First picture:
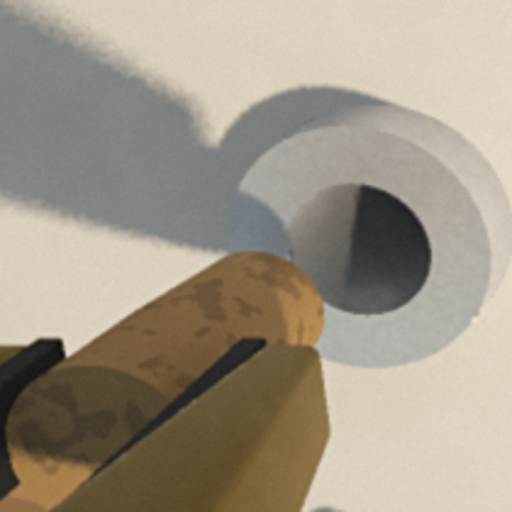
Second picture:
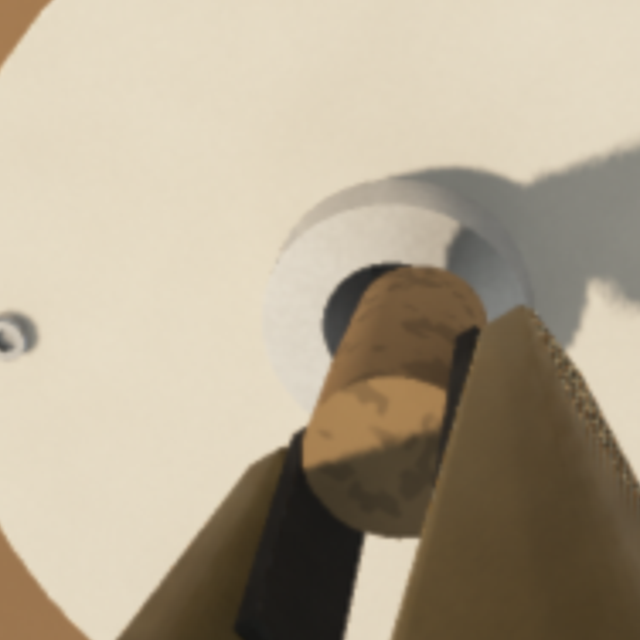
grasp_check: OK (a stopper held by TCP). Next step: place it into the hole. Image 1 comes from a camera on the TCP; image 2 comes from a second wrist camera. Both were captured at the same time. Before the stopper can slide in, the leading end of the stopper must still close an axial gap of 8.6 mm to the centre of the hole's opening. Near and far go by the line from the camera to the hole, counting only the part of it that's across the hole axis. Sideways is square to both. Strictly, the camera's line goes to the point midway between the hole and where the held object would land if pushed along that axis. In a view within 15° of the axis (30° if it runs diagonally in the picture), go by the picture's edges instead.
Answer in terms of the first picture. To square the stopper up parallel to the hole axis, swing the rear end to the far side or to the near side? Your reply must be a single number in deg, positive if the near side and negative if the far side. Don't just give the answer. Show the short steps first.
If it were straight, the stopper would be seen about 36° from end-on
It's seen about 36° from end-on
Its rear end leans 36 - 36 = 0°
=> 0
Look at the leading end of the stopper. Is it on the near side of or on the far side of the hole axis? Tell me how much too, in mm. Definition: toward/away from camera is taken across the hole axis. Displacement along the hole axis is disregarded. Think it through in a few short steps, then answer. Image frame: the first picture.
The first picture: leading end at (260, 309), hole at (359, 250)
The second picture: leading end at (422, 325), hole at (394, 329)
Let g be the gap along the axis, d the offset away from the first picture's camera, and s the offset downward in the first picture
s ≈ -2.1 mm
In the first picture it looks 9.1 mm out along the axis: 0.54 g + 0.84 d + 0.01 s = 9.1
In the second picture it looks -0.9 mm out along the axis: 0.44 g - 0.9 d - 0.01 s = -0.9
Solving: g = 8.7 mm, d = 5.3 mm
=> 5.3 mm to the far side
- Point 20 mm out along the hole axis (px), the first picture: (254, 349)
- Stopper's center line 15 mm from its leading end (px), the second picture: (406, 406)
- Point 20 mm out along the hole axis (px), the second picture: (371, 434)
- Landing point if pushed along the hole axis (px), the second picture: (430, 284)
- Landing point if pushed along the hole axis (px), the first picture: (305, 269)
